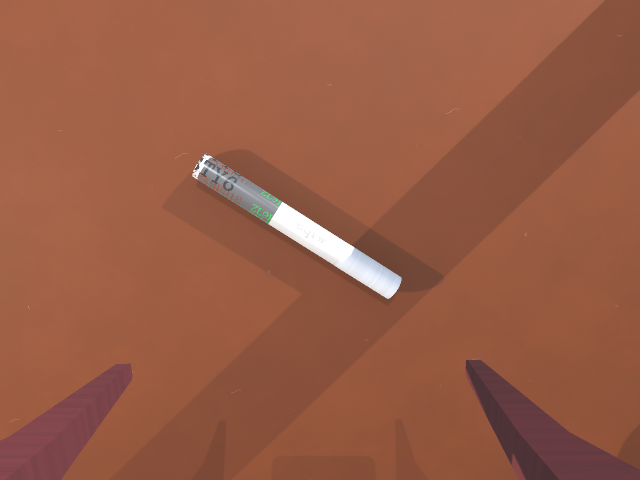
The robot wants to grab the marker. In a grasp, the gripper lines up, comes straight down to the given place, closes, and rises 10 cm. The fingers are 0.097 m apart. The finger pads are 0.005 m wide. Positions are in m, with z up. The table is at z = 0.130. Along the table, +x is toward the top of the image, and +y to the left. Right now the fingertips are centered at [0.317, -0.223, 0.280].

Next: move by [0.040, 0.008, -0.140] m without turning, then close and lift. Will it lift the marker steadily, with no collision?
No.

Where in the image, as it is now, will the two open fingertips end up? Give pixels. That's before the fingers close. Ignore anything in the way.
[217, 182] and [381, 178]
